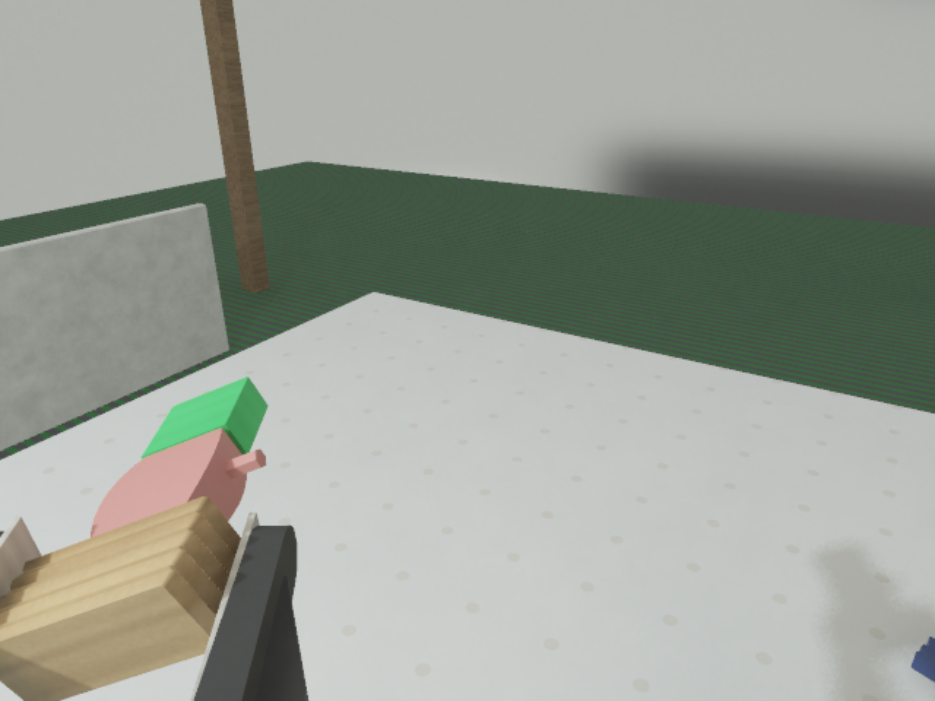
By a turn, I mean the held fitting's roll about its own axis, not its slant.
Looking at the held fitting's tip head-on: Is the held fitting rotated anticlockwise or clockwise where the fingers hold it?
Clockwise
